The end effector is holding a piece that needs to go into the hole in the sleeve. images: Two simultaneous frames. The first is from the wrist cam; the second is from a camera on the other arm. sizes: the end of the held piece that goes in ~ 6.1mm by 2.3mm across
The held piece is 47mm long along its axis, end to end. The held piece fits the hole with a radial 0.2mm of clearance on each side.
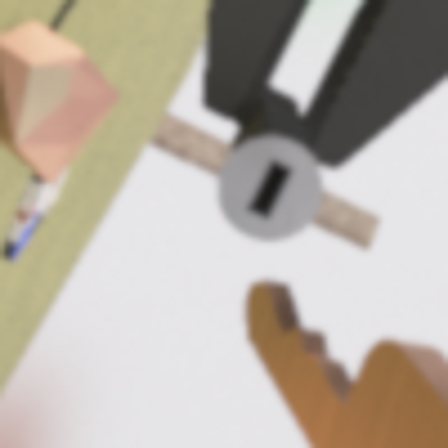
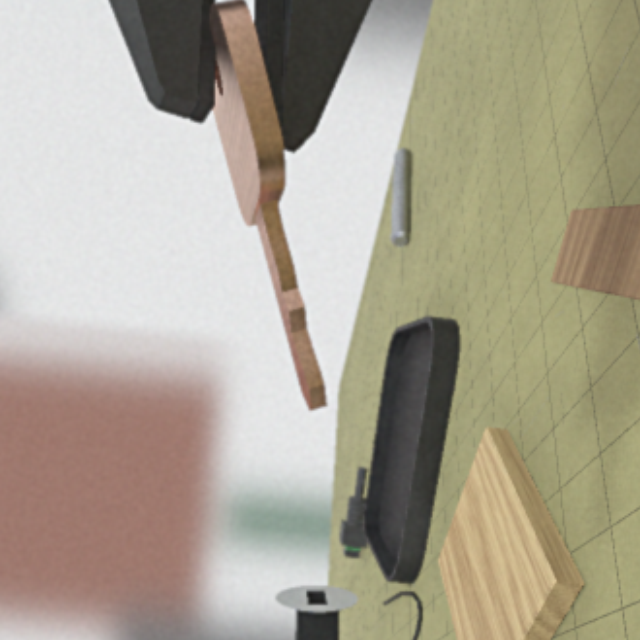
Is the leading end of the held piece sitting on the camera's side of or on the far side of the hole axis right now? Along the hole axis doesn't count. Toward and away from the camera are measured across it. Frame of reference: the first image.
far side
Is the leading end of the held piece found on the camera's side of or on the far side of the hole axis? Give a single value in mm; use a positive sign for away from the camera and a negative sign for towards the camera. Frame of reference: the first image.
2.9
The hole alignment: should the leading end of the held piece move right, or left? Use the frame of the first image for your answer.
right
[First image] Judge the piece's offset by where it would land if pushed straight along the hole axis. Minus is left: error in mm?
-1.7 mm
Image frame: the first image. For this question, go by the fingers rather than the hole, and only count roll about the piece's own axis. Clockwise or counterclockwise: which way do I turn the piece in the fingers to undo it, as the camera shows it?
counterclockwise
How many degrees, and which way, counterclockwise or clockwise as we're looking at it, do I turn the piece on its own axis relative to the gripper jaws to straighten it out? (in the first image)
19.2 degrees counterclockwise
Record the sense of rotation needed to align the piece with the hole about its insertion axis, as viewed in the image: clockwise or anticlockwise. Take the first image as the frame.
clockwise
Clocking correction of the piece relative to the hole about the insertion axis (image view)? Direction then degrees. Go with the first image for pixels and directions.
CW 9.5 deg
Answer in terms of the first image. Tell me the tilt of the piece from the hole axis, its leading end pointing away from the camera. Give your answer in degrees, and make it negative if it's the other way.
-6.7
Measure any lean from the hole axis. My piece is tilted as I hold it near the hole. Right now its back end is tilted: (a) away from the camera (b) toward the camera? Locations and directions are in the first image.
a
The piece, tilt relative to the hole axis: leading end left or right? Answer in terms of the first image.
left
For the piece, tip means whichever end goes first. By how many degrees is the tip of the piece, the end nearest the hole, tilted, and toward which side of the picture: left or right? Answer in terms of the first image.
14.4° to the left
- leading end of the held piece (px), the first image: (258, 295)
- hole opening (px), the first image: (270, 189)
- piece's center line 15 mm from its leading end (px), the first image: (307, 370)
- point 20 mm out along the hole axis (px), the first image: (274, 241)
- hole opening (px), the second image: (316, 597)
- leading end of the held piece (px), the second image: (318, 408)
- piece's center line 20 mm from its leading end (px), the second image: (280, 262)
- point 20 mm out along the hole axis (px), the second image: (318, 460)
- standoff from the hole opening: 27.0 mm
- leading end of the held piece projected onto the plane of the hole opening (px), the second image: (315, 590)
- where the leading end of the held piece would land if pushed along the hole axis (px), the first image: (256, 215)
